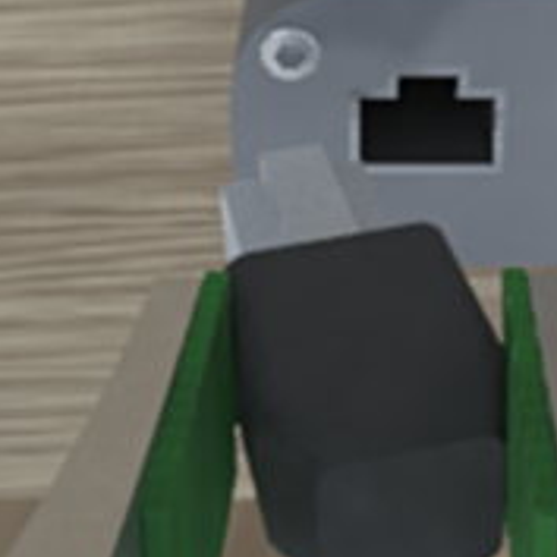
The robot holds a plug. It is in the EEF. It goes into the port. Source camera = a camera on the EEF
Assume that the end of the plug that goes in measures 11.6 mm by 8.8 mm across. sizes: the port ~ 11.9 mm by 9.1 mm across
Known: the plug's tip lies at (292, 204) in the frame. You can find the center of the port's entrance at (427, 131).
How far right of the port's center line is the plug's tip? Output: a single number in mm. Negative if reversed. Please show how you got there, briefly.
Tip at (292, 204), port at (427, 131)
Gap along the axis ≈ 11.1 mm
Pushed straight in, it lands at (298, 131)
Its miss has a component of 128.4 px left
Scale that way ≈ 11.38 px/mm
Offset = 128.4 / 11.38 = 11.3 mm
Final answer: -11.3
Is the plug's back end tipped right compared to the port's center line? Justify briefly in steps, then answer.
Tip at (292, 204)
30 mm back along its center line: (389, 457)
If it were straight, that would be at (271, 474)
The difference has a component of 117.8 px right
At about 15.62 px/mm, that's 117.8 / 15.62 = 7.5 mm
Its back end leans asin(7.5 / 30) = 14° that way, so its tip points left
Final answer: yes
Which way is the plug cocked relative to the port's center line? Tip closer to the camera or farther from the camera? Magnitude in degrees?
farther, 1°
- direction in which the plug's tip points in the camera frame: [-0.26, -0.43, 0.86]
